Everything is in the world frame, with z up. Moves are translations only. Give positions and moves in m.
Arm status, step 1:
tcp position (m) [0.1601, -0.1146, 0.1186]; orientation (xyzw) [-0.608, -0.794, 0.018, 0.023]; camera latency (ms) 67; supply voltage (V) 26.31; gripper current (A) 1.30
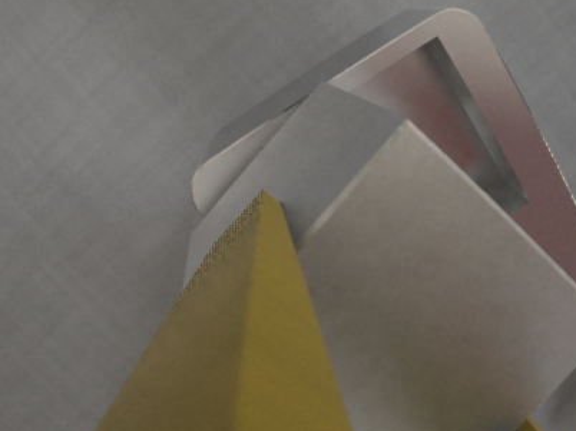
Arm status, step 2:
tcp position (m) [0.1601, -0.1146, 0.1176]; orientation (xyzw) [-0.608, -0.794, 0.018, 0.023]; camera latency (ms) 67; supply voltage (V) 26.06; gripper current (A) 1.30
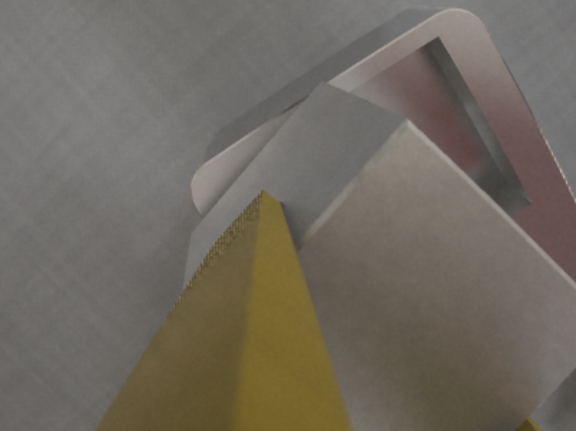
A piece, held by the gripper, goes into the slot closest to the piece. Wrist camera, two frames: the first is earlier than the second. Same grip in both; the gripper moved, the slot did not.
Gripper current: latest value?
1.30 A
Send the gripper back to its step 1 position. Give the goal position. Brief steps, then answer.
Now at [0.1601, -0.1146, 0.1176]
Move by [0.0000, 0.0000, 0.0010]
x: 0.1601 + 0.0000 = 0.1601
y: -0.1146 + 0.0000 = -0.1146
z: 0.1176 + 0.0010 = 0.1186
Answer: [0.1601, -0.1146, 0.1186]
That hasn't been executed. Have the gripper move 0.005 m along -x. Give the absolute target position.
[0.1551, -0.1146, 0.1176]
